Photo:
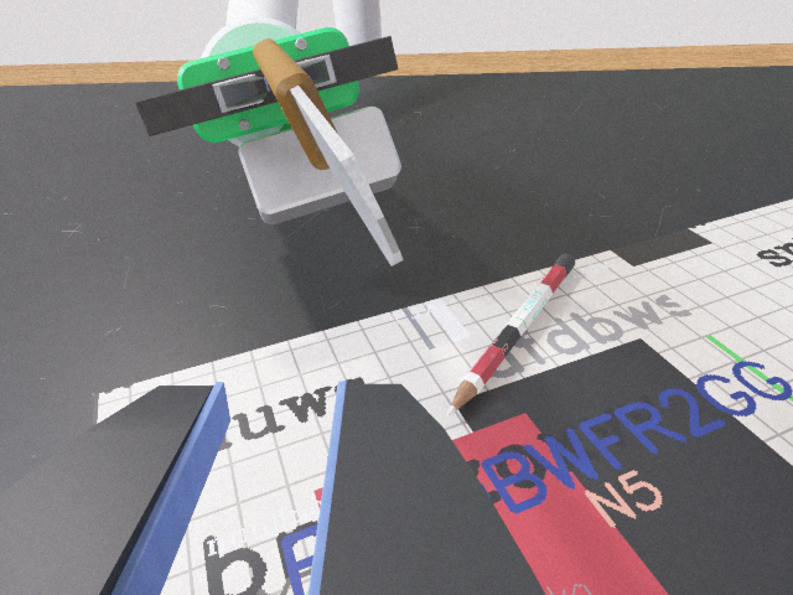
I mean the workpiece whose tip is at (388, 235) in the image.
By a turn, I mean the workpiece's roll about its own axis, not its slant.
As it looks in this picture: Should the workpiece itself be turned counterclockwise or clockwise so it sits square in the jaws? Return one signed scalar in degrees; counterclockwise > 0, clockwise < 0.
-12
